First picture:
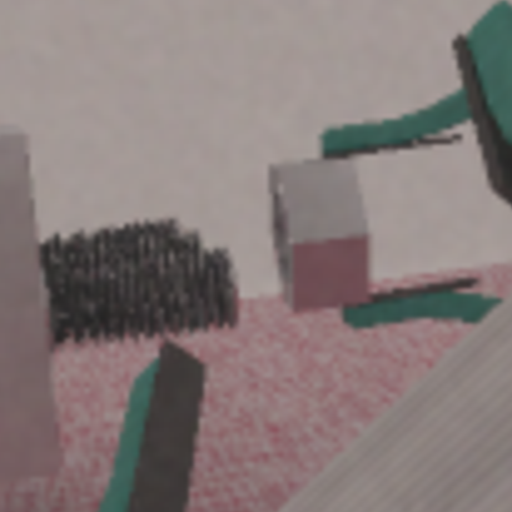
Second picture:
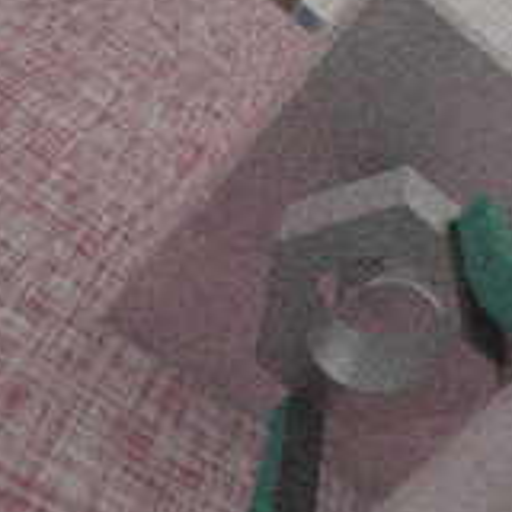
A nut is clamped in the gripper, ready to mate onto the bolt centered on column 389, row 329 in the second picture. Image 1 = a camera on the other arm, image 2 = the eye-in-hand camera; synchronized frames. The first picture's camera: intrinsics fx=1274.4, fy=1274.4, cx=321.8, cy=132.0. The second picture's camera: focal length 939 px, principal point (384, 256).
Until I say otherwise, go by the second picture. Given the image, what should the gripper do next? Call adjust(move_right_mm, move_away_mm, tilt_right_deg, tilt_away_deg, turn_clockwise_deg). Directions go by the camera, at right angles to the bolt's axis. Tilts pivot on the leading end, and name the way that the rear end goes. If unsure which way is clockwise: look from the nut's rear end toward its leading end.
adjust(0.5, 15.6, 4, 4, 0)
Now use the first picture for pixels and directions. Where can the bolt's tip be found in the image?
(231, 286)
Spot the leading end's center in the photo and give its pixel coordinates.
(280, 236)
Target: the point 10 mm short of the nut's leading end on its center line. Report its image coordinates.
(323, 231)
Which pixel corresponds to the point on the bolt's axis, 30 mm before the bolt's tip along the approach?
(355, 269)
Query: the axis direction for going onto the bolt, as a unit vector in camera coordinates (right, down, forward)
[-0.96, 0.11, -0.24]
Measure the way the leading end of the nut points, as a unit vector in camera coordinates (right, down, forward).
[-0.98, 0.11, -0.15]
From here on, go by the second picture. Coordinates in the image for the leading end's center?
(385, 277)
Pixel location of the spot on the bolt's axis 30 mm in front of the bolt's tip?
(392, 436)
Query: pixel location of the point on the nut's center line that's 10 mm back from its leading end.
(381, 304)
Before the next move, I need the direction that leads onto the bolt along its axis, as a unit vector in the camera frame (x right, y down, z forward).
[-0.01, -0.44, 0.90]
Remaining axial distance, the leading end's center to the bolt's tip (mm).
11 mm
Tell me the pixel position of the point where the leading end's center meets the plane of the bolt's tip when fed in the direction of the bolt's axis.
(384, 247)
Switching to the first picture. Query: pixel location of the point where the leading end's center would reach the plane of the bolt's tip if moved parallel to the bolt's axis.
(234, 242)
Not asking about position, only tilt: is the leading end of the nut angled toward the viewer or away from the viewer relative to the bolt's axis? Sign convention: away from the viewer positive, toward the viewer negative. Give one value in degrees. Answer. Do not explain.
5
